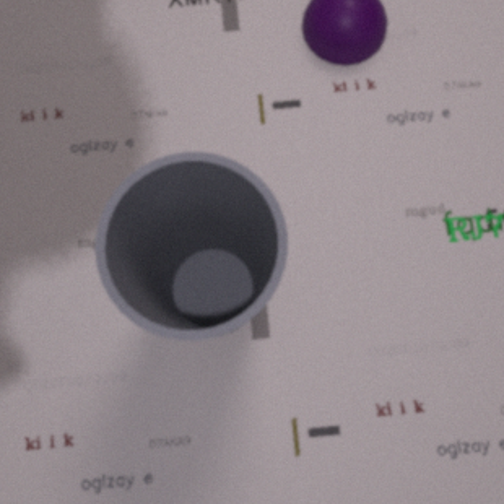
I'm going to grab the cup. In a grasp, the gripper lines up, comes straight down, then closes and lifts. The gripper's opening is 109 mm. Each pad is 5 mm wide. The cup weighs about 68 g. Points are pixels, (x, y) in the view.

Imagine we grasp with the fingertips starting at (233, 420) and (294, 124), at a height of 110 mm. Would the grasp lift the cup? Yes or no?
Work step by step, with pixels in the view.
Way in: clear.
The fingers overlap it by 4 mm from their tips.
They only catch its edge, so the first finger pushes it aside.
Answer: No
